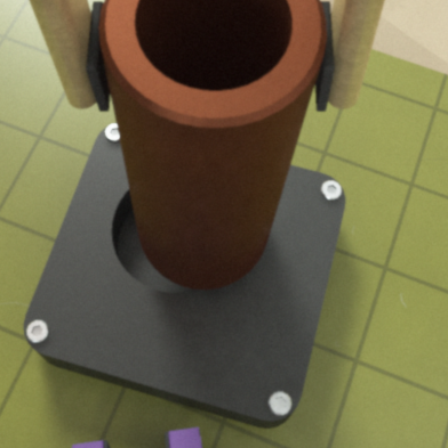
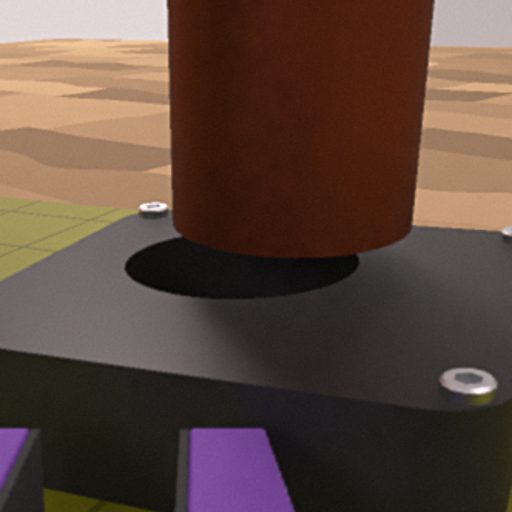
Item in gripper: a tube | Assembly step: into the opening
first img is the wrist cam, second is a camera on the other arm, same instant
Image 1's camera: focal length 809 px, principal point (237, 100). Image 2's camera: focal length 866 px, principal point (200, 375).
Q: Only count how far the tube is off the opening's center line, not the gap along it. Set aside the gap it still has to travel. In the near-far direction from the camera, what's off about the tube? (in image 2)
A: It's too near the camera.
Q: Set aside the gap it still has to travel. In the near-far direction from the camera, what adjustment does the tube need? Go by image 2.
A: Move it farther from the camera.
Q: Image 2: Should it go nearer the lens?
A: No
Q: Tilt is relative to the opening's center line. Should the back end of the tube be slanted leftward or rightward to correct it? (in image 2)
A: It should be slanted leftward.
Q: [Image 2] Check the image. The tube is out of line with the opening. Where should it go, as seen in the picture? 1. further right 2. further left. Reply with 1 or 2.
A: 2
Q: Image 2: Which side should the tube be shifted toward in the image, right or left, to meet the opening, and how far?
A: Left, 8 mm
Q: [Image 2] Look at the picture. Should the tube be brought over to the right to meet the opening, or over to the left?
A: left
